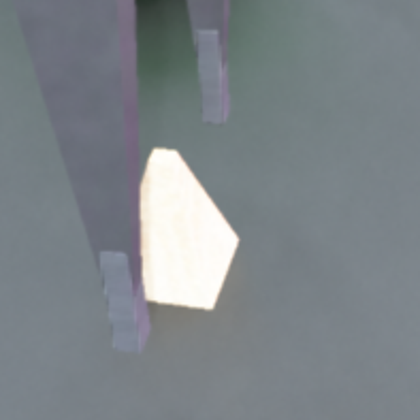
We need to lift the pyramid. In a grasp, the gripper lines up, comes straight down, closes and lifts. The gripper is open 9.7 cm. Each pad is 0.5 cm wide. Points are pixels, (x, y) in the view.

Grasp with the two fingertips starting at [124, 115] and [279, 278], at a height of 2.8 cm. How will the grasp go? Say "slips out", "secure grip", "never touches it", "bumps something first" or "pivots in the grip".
slips out
